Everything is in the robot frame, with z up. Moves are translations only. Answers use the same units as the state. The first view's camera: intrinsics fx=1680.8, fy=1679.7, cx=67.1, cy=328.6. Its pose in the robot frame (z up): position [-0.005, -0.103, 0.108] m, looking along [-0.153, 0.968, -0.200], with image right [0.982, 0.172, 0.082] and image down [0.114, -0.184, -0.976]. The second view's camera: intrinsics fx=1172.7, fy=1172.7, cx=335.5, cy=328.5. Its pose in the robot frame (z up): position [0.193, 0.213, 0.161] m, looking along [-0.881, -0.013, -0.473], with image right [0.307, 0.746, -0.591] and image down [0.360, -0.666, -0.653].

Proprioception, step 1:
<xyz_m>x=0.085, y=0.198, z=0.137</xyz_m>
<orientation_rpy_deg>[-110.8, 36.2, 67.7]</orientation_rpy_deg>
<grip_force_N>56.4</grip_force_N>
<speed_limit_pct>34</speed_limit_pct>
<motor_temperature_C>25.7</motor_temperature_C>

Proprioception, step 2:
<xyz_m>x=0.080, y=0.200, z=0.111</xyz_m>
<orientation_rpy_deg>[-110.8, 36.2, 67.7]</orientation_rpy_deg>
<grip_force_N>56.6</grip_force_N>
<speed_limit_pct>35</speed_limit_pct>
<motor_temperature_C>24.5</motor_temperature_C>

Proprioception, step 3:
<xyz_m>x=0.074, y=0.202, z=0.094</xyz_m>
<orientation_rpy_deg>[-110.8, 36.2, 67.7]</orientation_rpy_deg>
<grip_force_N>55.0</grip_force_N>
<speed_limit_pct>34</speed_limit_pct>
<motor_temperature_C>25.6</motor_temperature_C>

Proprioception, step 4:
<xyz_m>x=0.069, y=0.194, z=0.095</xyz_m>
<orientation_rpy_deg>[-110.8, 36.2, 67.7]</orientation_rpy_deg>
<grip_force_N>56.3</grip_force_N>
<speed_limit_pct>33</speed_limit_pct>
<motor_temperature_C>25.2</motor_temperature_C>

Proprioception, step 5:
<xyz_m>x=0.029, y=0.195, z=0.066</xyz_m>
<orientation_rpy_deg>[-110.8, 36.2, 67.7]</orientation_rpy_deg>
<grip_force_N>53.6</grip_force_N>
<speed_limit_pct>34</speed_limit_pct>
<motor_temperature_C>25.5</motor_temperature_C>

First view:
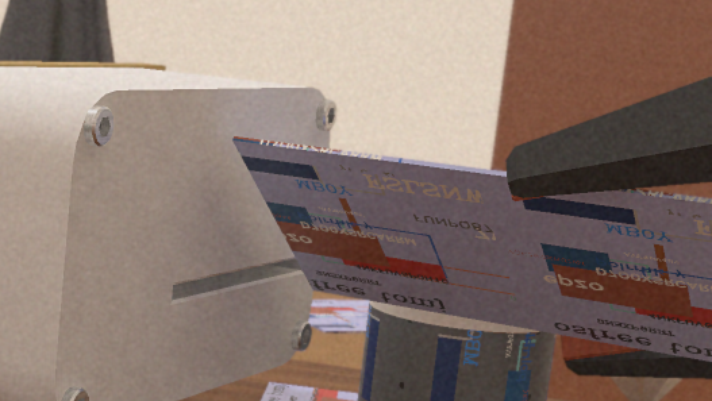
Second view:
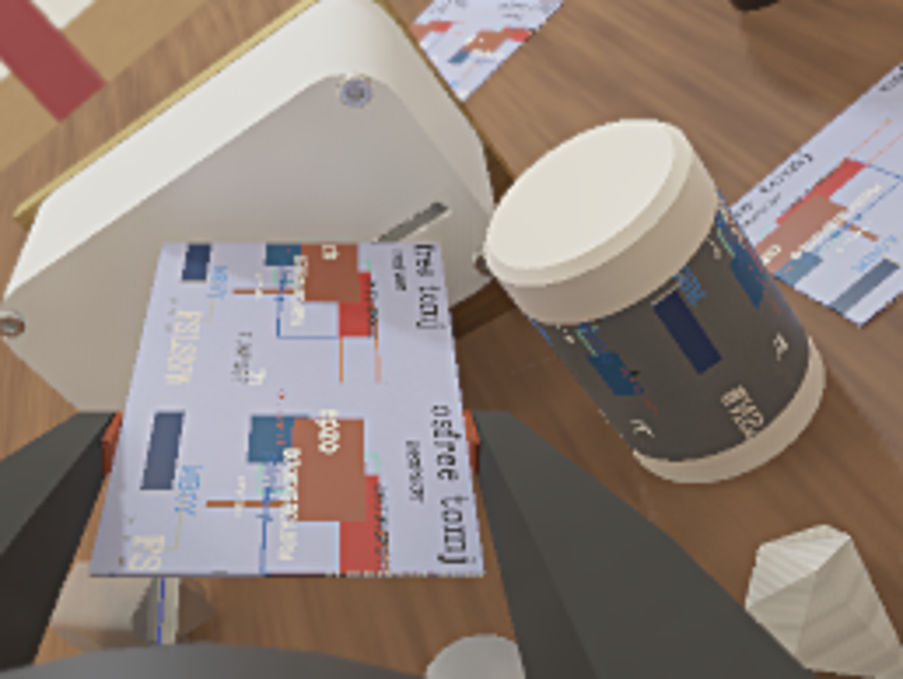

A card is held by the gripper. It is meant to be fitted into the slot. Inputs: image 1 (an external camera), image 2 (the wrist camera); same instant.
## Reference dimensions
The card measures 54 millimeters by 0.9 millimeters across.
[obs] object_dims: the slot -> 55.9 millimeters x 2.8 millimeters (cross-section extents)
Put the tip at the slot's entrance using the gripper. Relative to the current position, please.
x=-0.005, y=0.000, z=-0.012
